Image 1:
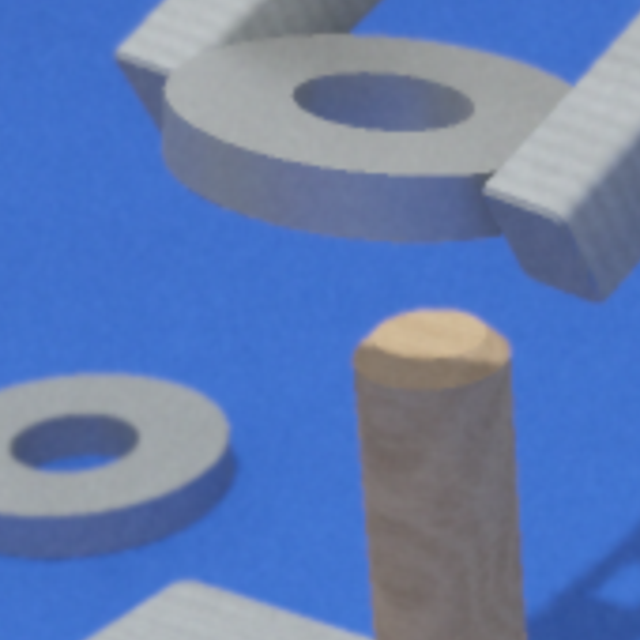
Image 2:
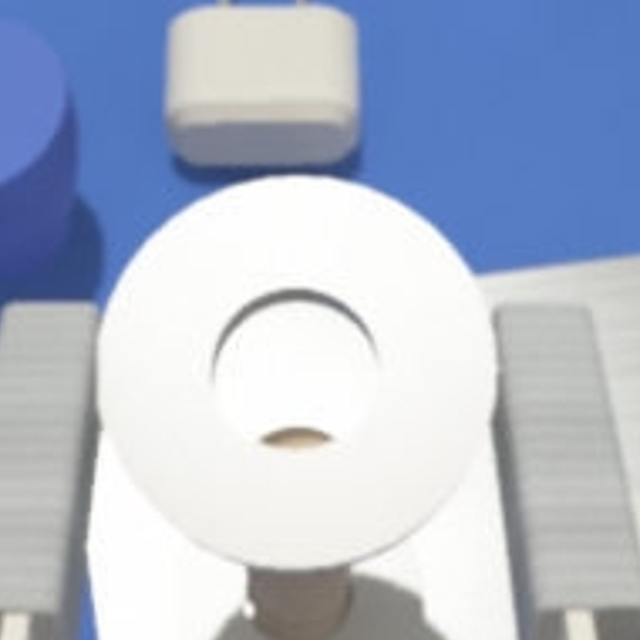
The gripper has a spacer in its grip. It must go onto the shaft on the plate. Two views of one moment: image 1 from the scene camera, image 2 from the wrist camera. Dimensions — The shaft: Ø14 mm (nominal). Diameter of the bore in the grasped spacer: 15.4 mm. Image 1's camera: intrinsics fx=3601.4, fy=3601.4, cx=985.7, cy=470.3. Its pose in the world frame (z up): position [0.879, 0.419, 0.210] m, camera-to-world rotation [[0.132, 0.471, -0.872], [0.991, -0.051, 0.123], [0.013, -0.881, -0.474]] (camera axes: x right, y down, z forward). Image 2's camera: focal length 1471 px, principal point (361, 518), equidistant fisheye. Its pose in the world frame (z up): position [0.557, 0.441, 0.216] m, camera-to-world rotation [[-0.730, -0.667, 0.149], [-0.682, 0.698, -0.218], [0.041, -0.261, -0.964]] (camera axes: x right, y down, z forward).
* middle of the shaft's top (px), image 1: (430, 334)
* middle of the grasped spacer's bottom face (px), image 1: (379, 166)
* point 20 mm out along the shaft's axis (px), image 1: (416, 125)
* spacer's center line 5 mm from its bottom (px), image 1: (383, 111)
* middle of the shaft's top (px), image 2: (297, 480)
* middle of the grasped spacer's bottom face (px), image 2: (297, 381)
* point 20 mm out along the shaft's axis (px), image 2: (297, 418)
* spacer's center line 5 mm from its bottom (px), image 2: (295, 369)
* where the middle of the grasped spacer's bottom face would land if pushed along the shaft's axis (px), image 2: (297, 439)
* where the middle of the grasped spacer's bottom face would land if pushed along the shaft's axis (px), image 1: (393, 351)
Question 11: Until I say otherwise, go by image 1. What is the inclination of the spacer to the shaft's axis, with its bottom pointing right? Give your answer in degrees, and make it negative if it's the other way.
-7.2
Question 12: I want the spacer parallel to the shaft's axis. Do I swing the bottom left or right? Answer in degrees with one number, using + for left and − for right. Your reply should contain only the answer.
-7.2
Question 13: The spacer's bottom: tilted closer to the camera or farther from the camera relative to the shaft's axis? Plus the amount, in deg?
closer, 3.5°
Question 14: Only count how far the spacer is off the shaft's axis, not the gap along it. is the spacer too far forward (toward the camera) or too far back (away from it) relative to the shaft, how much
too far forward, 3.0 mm
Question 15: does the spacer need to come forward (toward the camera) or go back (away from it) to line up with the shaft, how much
back, 3.0 mm
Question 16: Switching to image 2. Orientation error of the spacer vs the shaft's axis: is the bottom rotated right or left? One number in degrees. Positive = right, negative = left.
2.2
